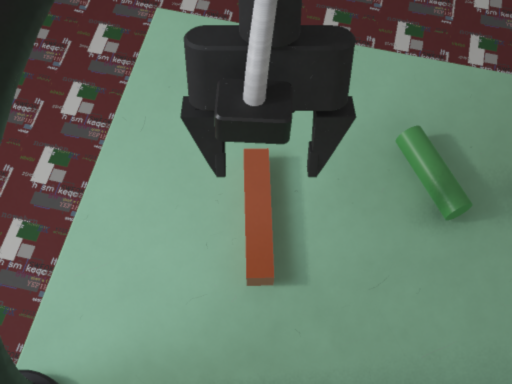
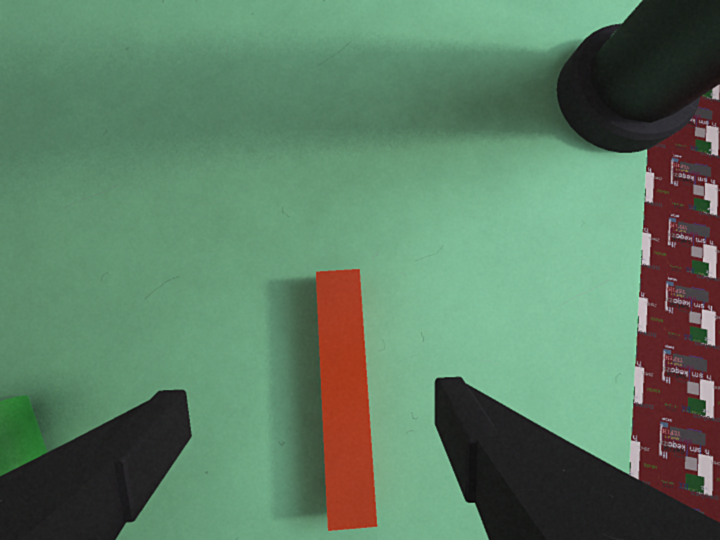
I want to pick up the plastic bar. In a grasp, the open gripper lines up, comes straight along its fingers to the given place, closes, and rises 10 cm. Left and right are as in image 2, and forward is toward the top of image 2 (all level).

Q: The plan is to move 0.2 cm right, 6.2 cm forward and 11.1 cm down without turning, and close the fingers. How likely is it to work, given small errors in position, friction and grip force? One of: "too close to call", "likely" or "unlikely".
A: too close to call
